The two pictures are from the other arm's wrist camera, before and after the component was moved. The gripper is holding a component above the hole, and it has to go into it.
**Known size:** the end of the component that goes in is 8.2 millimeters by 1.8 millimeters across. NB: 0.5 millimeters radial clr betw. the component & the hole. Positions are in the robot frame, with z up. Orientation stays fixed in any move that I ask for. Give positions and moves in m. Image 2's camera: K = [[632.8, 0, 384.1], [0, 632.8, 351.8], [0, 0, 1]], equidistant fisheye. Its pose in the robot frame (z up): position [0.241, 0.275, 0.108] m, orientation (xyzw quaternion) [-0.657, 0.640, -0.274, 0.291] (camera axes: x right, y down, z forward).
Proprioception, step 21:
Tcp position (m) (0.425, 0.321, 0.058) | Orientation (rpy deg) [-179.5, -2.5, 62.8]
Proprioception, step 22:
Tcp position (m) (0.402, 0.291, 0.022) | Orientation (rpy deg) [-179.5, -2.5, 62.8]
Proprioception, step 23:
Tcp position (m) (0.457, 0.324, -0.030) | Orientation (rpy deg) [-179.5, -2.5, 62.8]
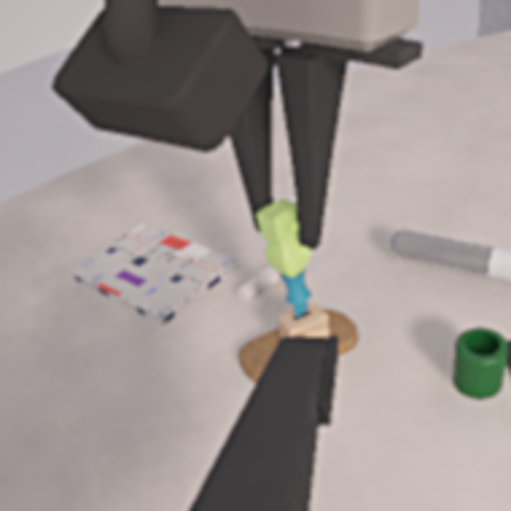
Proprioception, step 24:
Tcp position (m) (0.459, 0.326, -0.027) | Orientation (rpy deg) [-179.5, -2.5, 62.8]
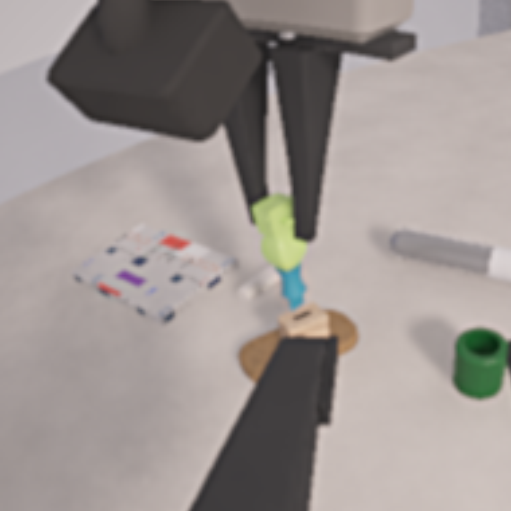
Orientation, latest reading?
[-179.5, -2.5, 62.8]
